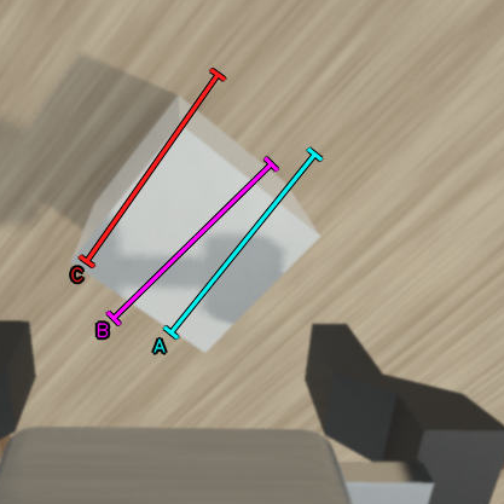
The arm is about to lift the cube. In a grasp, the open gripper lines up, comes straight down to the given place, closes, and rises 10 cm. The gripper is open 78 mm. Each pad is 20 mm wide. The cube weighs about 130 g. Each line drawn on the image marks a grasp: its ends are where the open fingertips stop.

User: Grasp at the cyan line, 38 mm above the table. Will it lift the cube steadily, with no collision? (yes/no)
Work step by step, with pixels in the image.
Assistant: Open fingertips: [171, 332] and [314, 154]
Way in: clear.
The fingers overlap it by 15 mm from their tips.
Width at the pads: 53 mm
Once gripped, the pads press on it head-on.
Weight: about 130 g
Center of mass: [191, 217], 18 mm horizontally from the middle of where it's gripped
The pads can hold that.
Answer: yes
